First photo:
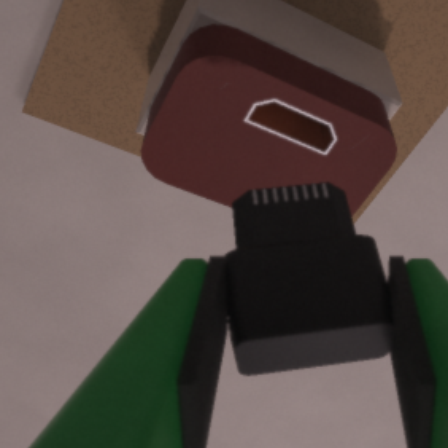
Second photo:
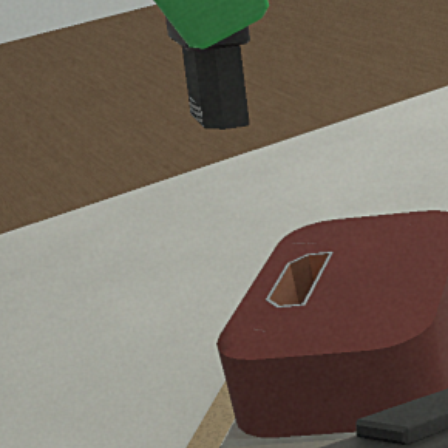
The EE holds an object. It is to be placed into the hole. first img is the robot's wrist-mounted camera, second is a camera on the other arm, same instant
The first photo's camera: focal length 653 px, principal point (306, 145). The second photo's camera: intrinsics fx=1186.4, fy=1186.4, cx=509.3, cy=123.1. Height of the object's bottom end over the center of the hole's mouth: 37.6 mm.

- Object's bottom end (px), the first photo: (288, 198)
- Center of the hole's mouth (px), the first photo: (294, 125)
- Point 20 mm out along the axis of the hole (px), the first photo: (299, 175)
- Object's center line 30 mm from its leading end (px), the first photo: (313, 335)
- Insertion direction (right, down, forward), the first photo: [-0.07, -0.59, 0.80]
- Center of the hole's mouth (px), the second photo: (298, 279)
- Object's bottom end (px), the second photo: (217, 119)
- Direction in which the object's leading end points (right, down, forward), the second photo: [0.07, 0.98, 0.21]
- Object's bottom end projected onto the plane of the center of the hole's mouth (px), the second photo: (260, 298)
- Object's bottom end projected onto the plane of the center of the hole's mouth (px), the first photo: (281, 95)
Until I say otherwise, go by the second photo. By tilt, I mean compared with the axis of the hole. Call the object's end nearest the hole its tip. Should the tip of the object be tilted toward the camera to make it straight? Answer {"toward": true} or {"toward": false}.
{"toward": false}
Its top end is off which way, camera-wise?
Away from the camera.
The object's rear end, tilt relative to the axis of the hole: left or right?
Right
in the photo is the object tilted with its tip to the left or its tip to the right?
left
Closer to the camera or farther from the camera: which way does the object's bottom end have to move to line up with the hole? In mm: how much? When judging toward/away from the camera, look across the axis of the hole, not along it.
Farther, 4.4 mm
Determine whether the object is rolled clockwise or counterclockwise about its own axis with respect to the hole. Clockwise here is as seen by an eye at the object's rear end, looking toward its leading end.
Counterclockwise
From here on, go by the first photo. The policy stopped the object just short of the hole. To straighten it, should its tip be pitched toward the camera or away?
Its tip should be pitched away from the camera.
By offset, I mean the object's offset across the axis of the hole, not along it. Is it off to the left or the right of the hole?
left
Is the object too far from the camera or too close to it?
Too close to the camera, by 8.8 mm.
